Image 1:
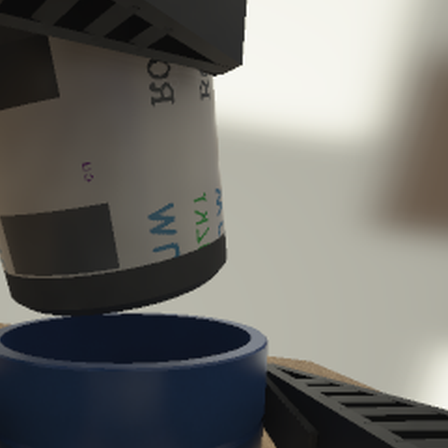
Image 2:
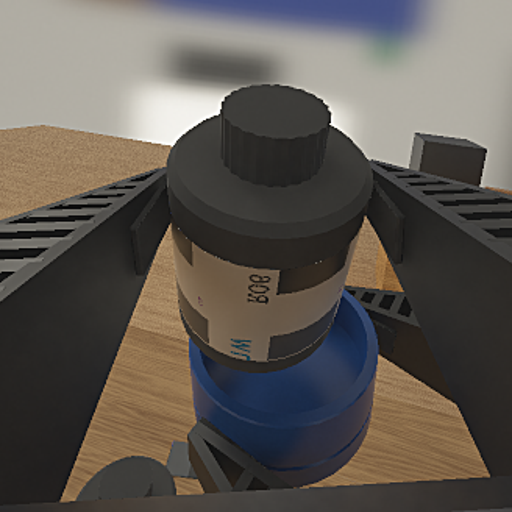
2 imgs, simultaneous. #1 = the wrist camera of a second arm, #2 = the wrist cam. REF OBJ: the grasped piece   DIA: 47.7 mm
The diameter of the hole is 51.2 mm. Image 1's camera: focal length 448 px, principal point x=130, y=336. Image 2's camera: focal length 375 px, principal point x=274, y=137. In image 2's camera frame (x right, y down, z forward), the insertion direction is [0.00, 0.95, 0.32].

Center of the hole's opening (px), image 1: x=125, y=332
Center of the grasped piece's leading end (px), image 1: x=119, y=278
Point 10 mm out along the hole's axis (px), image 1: x=125, y=284
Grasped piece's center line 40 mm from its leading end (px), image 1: x=83, y=75
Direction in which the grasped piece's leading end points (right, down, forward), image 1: [0.16, 0.90, 0.39]
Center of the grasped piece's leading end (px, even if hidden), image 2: x=258, y=293
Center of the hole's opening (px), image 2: x=283, y=329
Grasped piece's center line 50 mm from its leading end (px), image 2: x=270, y=165
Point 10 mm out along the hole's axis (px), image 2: x=283, y=303
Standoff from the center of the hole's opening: 10.7 mm
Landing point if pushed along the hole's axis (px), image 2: x=258, y=321
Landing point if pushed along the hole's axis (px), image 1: x=119, y=325

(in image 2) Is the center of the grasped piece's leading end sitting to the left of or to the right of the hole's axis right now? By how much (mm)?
Left, 7.7 mm

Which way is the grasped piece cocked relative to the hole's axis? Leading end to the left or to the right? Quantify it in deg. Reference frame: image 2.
Left, 5 deg

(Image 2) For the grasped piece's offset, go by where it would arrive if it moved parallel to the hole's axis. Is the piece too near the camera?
No

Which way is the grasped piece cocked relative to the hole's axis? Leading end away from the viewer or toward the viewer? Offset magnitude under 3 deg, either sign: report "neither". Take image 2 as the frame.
Away

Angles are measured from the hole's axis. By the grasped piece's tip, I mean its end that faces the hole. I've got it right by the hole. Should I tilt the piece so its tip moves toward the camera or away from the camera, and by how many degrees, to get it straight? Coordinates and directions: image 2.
Tip toward the camera, 14°

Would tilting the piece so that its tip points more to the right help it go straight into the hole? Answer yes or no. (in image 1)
no

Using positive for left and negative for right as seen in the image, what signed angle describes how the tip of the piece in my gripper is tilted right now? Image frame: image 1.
-9°
